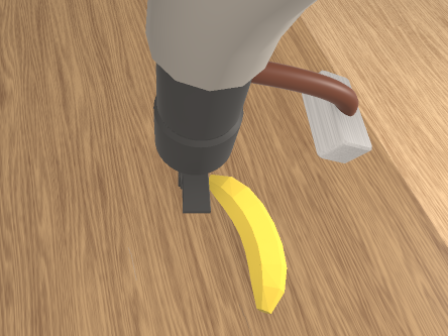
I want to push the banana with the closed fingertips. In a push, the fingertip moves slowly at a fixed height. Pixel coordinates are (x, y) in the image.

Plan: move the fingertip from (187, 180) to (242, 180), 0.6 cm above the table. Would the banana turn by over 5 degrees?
Yes.
